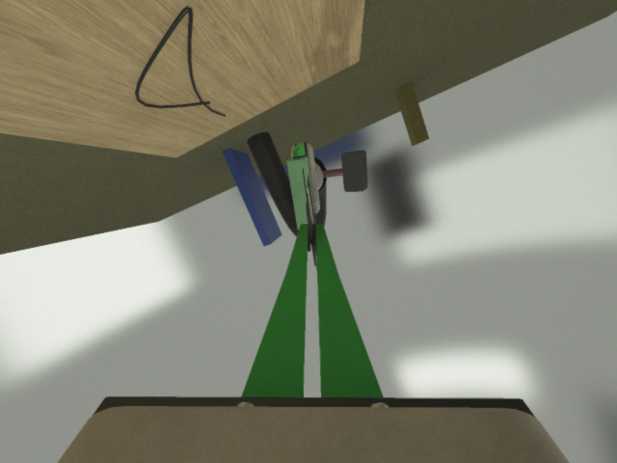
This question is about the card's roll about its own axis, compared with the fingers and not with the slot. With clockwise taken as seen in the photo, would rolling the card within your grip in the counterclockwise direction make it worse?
Yes
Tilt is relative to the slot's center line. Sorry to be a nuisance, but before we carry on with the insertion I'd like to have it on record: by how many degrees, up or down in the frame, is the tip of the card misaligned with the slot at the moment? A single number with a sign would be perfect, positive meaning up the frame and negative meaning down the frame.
+9°
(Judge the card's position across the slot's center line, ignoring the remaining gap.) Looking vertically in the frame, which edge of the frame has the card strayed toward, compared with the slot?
The bottom edge
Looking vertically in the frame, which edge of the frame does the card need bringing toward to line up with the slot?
The top edge
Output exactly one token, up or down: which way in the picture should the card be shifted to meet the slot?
up
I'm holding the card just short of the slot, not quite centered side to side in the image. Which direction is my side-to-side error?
Rightward.
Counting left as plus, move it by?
6.5 mm
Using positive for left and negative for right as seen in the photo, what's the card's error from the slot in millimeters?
-6.5 mm
